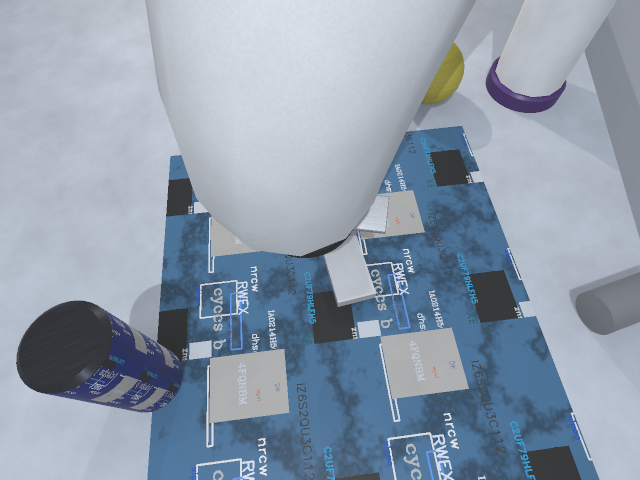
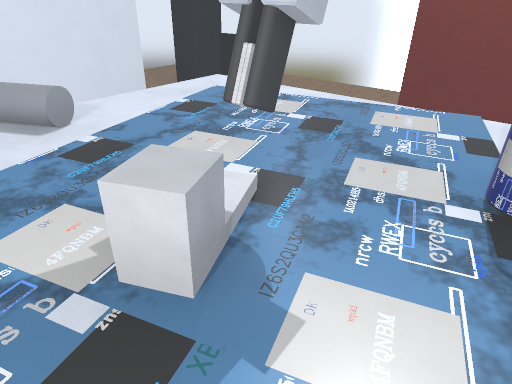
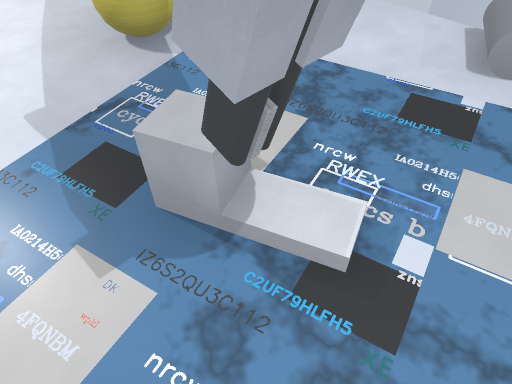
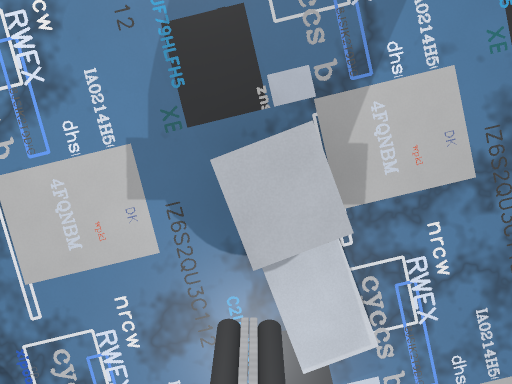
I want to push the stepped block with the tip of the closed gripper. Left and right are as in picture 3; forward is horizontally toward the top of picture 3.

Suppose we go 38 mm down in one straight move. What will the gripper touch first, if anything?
Nothing
